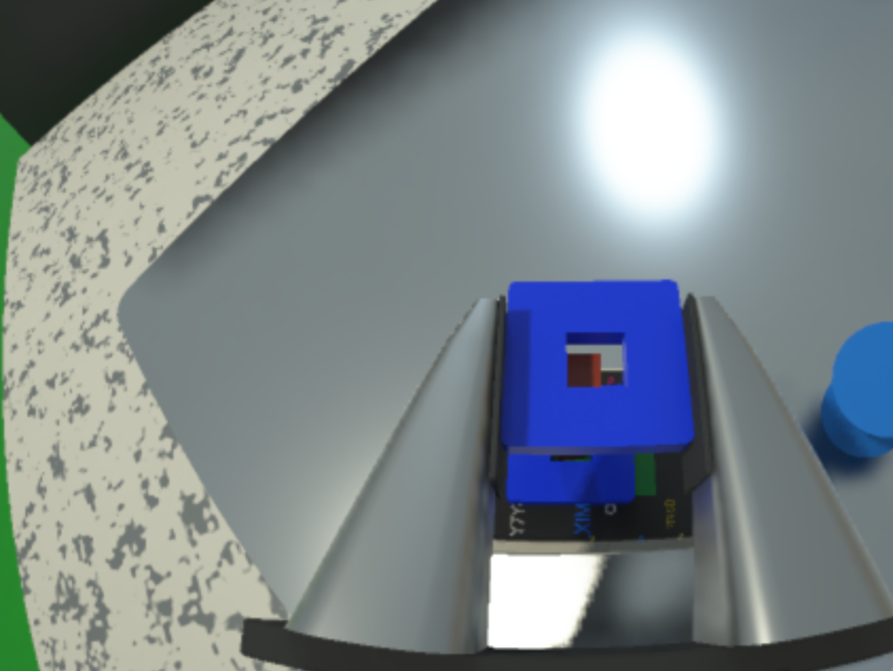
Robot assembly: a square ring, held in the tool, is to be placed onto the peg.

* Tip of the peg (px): [582, 370]
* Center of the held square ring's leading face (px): [594, 371]
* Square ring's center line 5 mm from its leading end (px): [596, 359]
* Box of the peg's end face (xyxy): [563, 353, 601, 388]
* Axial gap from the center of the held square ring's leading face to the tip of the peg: 1.4 mm
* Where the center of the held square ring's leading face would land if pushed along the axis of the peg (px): [593, 374]
